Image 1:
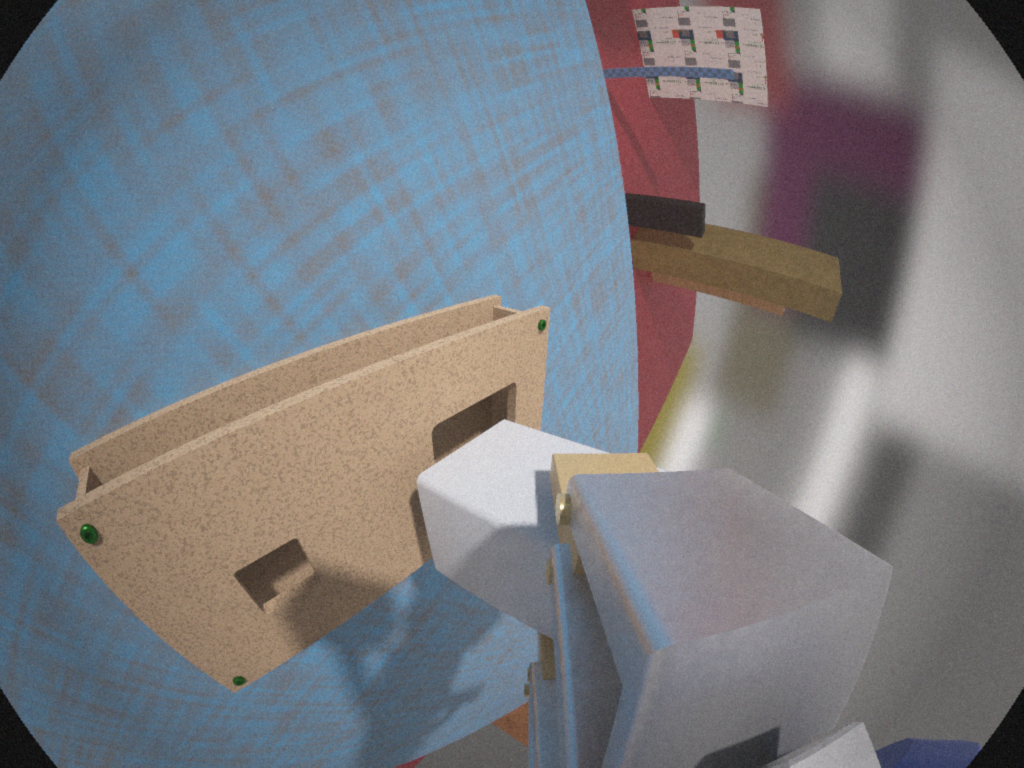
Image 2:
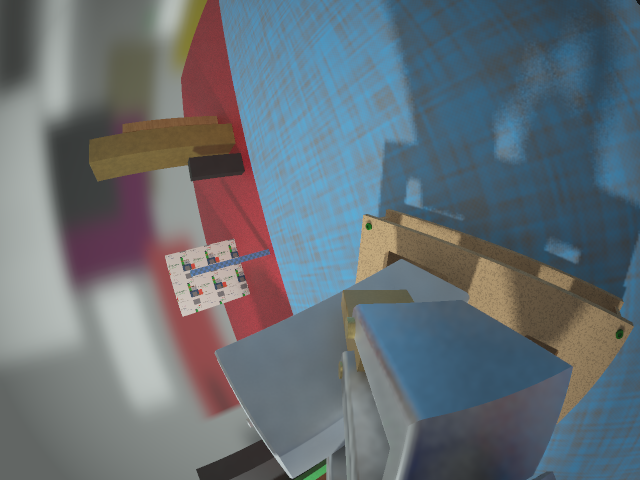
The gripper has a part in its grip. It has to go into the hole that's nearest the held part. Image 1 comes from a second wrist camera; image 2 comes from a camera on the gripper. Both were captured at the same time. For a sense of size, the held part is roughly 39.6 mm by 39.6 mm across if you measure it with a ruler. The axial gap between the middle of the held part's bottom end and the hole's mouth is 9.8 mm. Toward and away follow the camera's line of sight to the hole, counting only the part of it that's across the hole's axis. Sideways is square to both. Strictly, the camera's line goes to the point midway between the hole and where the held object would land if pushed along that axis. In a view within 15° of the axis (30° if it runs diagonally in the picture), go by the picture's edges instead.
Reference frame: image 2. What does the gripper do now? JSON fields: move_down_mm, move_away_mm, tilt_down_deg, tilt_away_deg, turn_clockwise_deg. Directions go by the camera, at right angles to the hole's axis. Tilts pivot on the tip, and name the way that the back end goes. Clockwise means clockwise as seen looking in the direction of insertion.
{"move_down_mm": -10.8, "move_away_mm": 11.3, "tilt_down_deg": 0, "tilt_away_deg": -6, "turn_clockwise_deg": -2}
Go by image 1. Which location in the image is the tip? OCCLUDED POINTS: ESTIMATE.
(470, 495)
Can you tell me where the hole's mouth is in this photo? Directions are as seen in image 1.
(479, 451)
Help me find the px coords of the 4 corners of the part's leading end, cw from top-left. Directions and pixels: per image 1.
(415, 476), (504, 419), (507, 507), (436, 569)
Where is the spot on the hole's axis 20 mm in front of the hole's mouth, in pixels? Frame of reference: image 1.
(525, 476)
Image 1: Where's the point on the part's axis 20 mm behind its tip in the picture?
(522, 520)
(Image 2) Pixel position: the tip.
(424, 307)
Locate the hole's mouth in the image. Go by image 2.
(408, 294)
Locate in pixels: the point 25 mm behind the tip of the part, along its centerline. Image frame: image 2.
(393, 333)
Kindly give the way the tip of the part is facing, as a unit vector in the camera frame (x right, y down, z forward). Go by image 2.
[0.80, -0.29, 0.52]
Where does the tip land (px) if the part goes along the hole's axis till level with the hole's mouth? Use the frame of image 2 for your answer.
(433, 299)
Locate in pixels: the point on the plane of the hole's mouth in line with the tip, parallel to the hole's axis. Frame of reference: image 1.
(448, 481)
